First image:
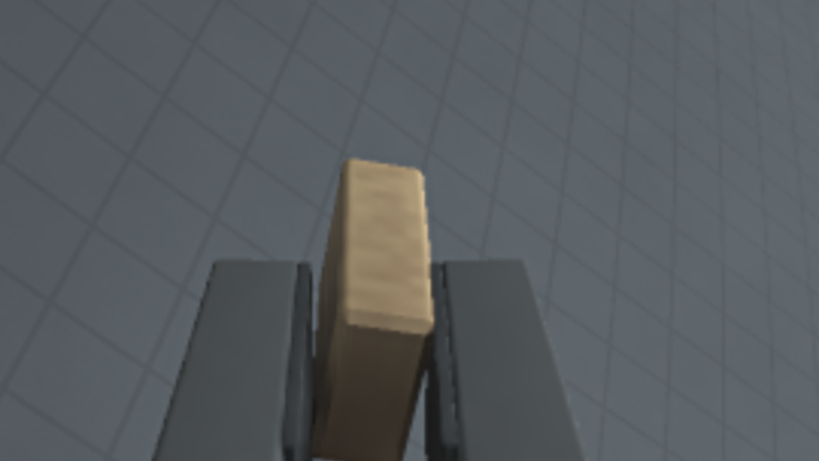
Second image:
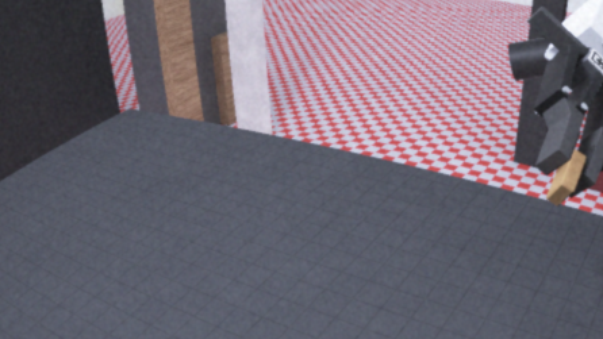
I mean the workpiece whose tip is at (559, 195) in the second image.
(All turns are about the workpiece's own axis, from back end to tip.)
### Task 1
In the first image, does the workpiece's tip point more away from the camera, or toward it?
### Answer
away
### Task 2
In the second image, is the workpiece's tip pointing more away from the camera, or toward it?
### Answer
toward
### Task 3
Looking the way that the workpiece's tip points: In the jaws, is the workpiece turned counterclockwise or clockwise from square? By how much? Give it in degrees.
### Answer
10° clockwise
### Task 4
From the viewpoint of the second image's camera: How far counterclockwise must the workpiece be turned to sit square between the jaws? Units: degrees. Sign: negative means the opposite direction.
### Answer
-10
